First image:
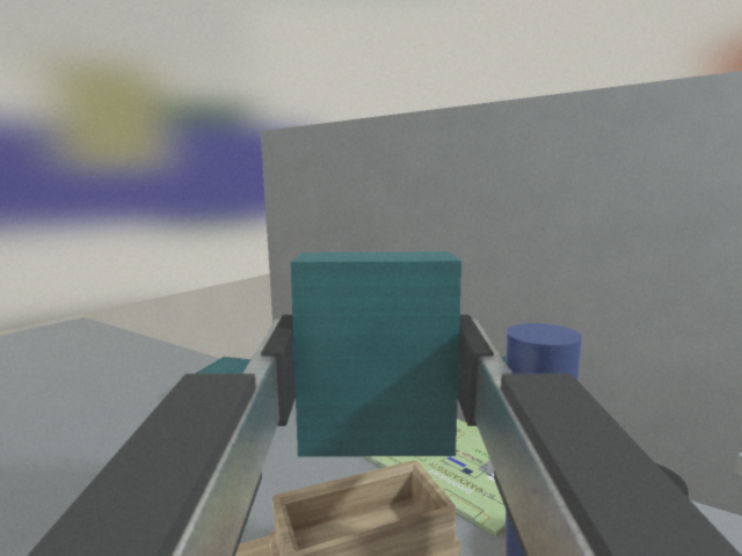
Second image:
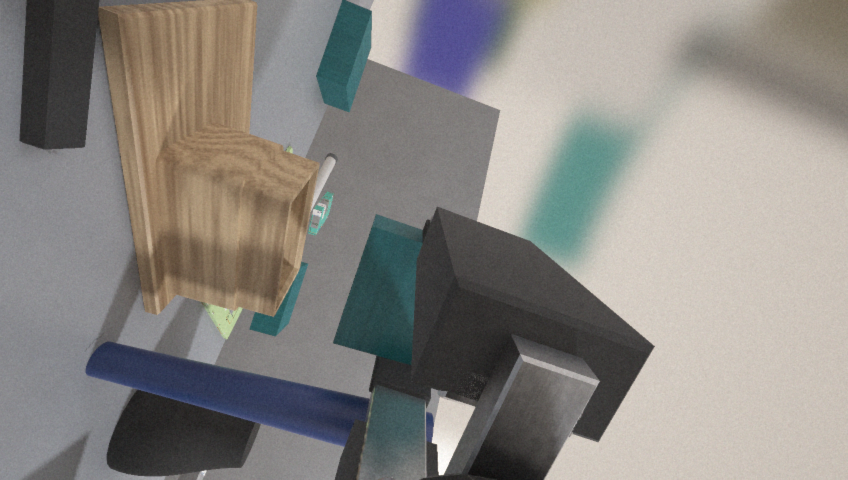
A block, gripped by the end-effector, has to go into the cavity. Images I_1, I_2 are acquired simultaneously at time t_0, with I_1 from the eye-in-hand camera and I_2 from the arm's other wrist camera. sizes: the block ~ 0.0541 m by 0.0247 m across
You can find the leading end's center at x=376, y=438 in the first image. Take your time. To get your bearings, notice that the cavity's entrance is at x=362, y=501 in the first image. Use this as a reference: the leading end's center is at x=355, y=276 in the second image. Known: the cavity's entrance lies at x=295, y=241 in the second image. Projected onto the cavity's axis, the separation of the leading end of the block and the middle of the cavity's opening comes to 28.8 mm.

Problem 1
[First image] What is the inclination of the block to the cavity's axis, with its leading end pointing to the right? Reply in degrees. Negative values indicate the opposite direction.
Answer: -1
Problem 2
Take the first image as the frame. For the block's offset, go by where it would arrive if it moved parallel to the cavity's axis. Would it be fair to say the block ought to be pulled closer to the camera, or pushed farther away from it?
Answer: pushed
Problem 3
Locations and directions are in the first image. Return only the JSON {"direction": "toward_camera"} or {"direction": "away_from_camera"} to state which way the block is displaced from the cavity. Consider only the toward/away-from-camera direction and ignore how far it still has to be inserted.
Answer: {"direction": "toward_camera"}
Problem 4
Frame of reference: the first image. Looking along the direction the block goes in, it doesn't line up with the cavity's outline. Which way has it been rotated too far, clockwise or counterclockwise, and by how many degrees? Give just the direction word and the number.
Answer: clockwise 21
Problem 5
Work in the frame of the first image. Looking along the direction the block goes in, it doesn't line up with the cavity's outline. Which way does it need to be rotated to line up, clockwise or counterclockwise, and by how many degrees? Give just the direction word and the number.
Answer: counterclockwise 21
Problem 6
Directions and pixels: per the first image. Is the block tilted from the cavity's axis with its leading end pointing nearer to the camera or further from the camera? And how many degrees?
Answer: Nearer, 1°
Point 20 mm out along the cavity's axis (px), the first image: x=360, y=455
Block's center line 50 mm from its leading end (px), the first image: x=375, y=306
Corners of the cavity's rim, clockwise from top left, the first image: x=284, y=499, x=411, y=467, x=441, y=504, x=298, y=545
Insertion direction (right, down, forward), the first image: [0.02, 0.98, 0.19]
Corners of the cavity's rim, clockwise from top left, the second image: x=315, y=174, x=297, y=268, x=277, y=305, x=293, y=204
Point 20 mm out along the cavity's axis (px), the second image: x=340, y=255
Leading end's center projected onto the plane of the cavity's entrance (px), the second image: x=290, y=256
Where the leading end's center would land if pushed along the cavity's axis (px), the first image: x=377, y=507
